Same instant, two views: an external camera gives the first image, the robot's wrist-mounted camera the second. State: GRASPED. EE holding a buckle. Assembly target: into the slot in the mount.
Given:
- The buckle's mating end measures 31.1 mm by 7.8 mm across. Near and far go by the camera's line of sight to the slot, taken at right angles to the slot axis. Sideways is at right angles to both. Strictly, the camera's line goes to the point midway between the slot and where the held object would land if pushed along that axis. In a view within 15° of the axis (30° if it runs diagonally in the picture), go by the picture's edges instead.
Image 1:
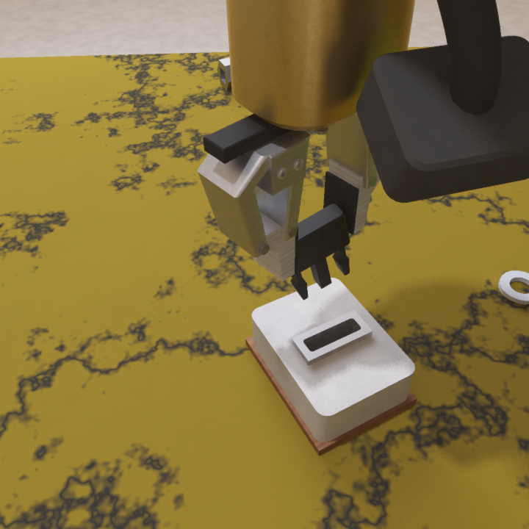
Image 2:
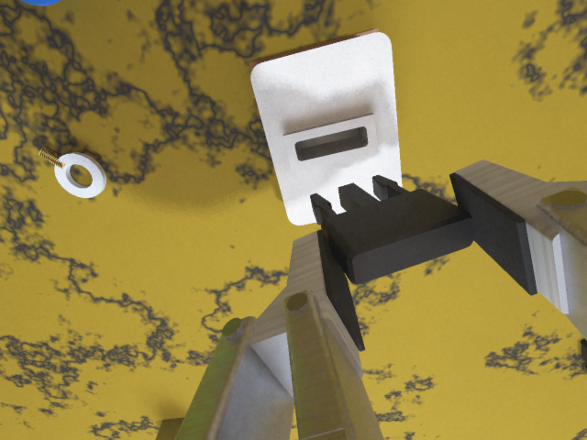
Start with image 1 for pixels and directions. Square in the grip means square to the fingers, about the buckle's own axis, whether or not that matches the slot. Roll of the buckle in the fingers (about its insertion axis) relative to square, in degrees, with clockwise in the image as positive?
15°
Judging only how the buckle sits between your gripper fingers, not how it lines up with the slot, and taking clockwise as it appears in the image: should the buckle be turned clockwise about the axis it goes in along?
No
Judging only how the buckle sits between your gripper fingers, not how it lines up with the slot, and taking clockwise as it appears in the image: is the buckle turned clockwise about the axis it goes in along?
Yes
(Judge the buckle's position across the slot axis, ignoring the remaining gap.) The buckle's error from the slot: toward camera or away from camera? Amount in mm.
Away from camera, 9.5 mm.
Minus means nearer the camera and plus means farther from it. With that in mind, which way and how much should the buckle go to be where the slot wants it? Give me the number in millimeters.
-9.5 mm
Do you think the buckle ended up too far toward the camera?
No
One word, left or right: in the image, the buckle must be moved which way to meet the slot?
right
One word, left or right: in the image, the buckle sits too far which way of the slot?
left
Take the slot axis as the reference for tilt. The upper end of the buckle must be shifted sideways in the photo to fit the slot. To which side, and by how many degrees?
Right, 11°
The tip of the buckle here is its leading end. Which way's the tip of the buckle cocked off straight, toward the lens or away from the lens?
Away
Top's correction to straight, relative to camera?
8° away from the camera.
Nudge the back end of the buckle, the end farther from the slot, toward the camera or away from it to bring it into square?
Away from it
